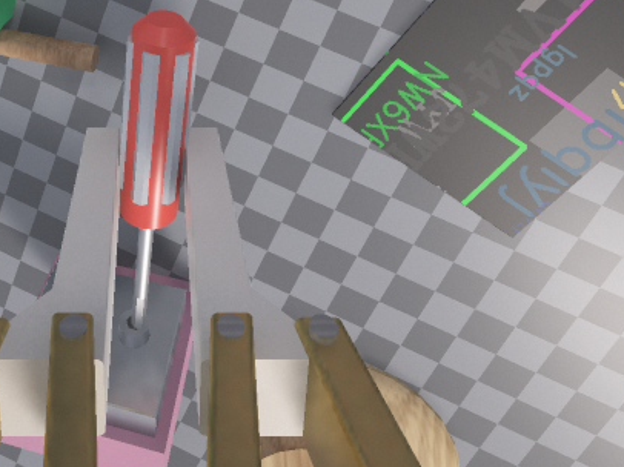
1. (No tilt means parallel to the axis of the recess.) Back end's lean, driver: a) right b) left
a
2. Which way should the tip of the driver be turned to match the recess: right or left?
Right
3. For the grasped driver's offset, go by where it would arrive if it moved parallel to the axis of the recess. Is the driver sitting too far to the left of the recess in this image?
No
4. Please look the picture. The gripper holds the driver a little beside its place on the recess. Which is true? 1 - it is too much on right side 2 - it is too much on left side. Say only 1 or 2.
1
